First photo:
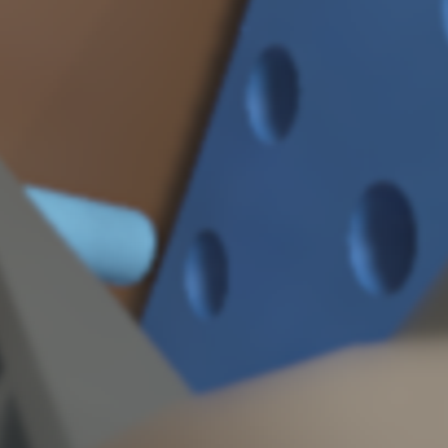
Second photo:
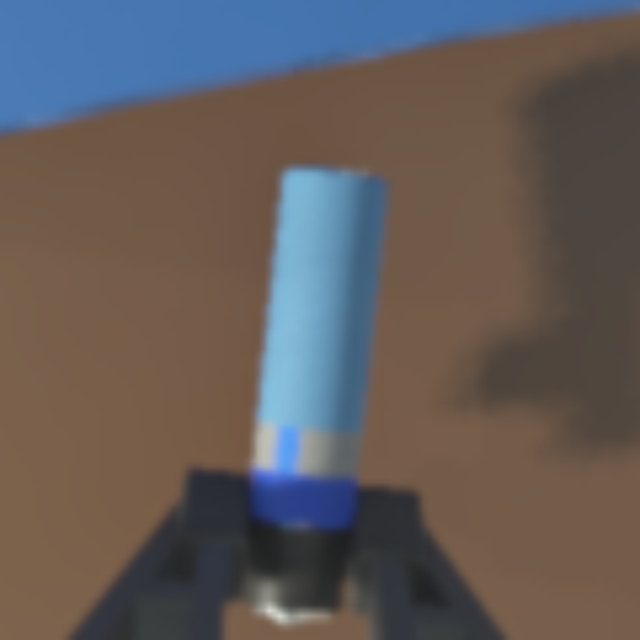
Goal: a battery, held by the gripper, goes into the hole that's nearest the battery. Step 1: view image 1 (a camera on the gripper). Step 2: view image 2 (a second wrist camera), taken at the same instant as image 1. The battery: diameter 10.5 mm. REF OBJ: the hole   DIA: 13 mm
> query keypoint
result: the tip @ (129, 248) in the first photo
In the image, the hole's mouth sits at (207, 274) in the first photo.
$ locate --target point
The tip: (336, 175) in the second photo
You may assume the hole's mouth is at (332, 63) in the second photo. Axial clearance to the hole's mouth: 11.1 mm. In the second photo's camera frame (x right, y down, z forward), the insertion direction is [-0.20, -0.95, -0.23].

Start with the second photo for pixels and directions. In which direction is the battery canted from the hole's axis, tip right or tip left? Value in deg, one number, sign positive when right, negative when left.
17
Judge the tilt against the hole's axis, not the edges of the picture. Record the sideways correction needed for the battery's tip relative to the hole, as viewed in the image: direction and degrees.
Left, 17°
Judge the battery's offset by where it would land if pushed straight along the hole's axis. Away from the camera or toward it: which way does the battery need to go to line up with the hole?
toward
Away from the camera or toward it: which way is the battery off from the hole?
away
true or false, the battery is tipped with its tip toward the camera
false
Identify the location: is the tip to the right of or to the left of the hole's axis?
left
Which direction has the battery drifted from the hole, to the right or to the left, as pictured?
It has drifted to the left.
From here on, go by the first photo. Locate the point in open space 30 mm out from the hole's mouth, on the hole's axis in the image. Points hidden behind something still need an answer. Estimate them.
(7, 276)
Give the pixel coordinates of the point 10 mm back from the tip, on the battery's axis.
(75, 237)
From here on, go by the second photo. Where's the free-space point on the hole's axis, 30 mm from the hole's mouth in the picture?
(390, 360)
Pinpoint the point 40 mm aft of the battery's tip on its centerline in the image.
(295, 568)
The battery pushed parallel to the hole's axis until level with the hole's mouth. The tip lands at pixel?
(315, 67)
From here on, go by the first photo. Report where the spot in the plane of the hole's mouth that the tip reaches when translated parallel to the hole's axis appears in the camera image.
(199, 248)
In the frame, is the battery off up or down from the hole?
up
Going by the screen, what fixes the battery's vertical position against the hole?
Bring it lower
